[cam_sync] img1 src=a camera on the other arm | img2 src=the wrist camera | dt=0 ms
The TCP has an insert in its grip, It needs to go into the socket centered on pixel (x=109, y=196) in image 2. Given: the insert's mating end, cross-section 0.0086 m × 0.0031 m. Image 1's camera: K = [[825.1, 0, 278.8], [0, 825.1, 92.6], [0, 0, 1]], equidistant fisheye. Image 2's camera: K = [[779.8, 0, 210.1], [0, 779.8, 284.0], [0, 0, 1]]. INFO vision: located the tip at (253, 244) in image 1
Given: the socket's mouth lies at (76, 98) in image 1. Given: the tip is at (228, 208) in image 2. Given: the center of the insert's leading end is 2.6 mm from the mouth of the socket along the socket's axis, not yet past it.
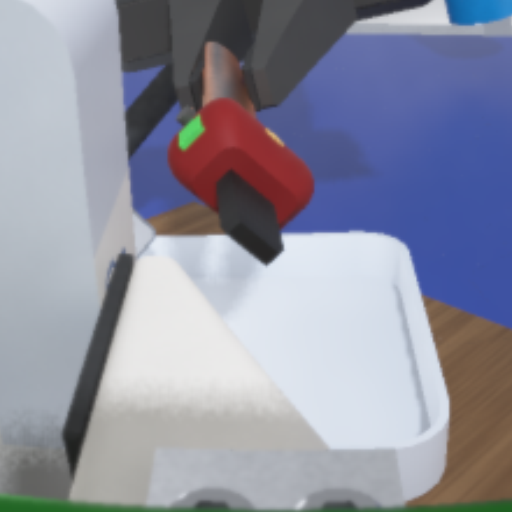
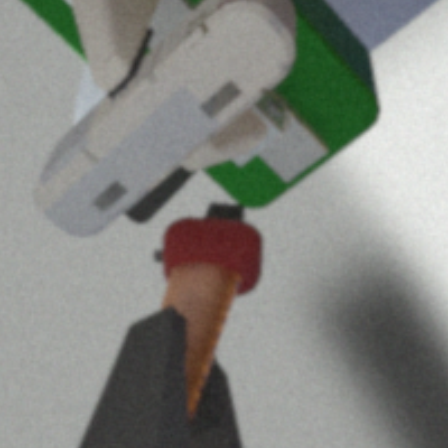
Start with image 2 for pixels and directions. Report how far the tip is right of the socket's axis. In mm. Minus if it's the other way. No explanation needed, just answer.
+28.0
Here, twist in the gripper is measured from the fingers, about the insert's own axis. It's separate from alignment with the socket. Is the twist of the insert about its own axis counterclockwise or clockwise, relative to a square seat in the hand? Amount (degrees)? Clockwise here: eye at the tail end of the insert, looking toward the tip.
Clockwise, 31 degrees
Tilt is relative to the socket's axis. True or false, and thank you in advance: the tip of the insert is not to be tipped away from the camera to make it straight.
True
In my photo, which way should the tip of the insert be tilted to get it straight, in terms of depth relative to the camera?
Toward the camera
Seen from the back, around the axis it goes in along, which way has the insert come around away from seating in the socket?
Clockwise
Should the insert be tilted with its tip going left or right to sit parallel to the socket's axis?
Left
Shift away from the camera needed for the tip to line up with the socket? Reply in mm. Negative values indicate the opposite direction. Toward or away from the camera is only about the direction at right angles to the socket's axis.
+7.0
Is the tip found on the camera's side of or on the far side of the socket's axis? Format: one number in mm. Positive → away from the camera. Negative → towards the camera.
-7.0
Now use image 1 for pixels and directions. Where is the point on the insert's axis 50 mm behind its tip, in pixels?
(230, 102)
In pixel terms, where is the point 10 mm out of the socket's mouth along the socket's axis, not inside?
(94, 70)
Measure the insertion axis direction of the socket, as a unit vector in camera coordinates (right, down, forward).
[0.00, 0.35, -0.94]
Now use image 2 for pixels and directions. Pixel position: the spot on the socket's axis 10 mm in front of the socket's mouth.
(101, 219)
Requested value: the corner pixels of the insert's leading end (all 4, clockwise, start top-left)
(213, 201), (243, 204), (243, 214), (213, 211)
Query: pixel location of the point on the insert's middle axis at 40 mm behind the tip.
(196, 305)
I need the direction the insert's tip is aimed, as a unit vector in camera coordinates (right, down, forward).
[0.17, -0.55, 0.82]
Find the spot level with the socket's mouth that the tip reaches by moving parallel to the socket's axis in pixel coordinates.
(229, 202)
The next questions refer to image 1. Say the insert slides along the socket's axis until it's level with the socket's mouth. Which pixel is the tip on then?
(253, 255)
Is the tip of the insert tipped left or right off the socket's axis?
Right
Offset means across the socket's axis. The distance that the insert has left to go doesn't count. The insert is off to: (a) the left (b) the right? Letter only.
b
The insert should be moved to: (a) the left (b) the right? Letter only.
a
